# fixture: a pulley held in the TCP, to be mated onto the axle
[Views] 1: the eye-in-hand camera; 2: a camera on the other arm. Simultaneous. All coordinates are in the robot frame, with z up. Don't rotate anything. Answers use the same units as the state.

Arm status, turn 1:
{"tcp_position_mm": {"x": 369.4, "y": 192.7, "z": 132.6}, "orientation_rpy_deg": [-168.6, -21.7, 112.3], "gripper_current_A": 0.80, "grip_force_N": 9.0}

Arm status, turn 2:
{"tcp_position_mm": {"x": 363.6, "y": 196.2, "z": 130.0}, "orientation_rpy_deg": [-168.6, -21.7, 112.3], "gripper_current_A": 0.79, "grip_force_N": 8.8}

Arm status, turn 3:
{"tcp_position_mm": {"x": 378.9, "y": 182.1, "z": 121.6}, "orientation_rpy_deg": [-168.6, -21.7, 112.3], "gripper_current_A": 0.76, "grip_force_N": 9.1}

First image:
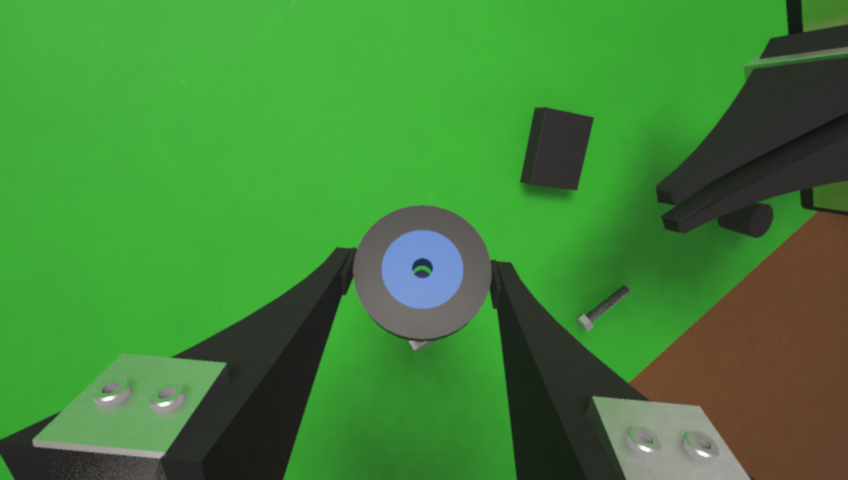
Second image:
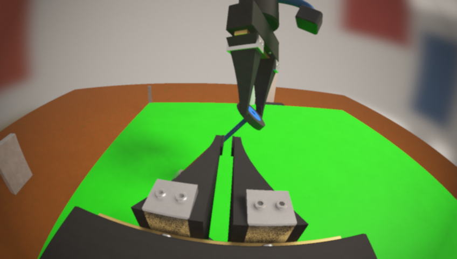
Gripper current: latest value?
0.76 A
